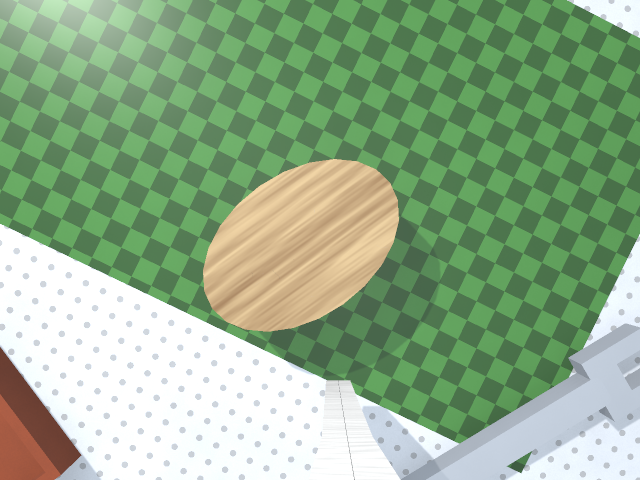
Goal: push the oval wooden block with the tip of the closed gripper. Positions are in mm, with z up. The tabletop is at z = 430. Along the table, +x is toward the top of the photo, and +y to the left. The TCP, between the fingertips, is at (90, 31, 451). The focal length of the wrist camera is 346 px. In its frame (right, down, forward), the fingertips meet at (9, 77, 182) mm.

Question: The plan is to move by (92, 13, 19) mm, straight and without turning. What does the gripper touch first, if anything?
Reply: The oval wooden block

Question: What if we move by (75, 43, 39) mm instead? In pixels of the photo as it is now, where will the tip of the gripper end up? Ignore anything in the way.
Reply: (238, 245)

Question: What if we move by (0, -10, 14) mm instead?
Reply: (359, 398)
